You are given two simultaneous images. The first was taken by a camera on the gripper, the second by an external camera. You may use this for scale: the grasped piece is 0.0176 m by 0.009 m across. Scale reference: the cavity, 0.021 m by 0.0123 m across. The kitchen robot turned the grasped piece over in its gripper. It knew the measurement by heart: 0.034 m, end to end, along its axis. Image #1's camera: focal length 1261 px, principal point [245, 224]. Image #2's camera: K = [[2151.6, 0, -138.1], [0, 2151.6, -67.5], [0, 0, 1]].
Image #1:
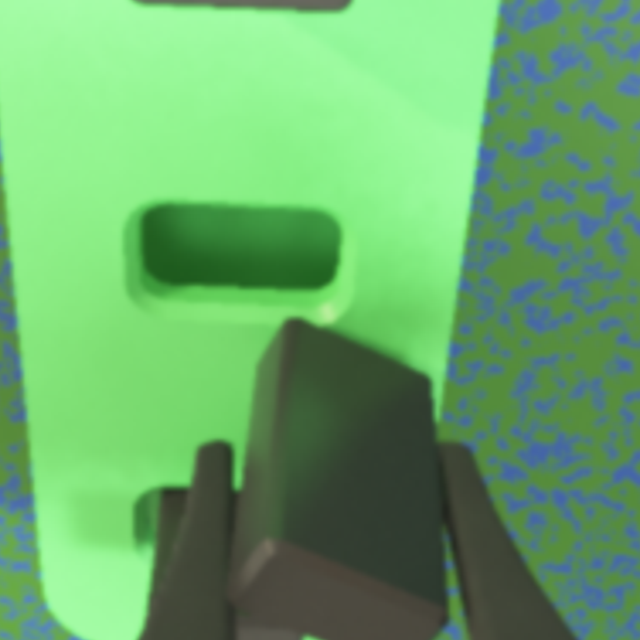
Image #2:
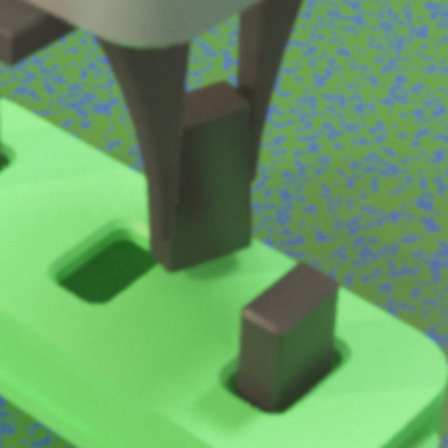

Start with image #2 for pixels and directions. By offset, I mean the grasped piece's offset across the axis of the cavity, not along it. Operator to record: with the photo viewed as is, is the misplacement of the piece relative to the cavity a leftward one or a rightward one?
Rightward
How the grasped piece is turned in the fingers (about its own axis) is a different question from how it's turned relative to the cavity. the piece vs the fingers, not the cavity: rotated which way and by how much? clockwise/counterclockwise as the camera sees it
clockwise, 24°
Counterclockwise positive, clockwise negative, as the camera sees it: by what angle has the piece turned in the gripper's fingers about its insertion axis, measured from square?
-24°
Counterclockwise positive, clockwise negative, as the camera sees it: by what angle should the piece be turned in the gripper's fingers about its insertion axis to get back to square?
24°
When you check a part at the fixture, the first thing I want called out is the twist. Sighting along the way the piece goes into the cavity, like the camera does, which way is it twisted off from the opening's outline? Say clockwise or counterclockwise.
clockwise
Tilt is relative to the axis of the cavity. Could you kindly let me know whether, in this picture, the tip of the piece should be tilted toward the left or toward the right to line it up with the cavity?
The tip should be tilted toward the left.
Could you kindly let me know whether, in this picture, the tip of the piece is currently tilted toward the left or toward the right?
The tip is tilted toward the right.
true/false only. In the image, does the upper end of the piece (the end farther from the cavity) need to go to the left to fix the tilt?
false
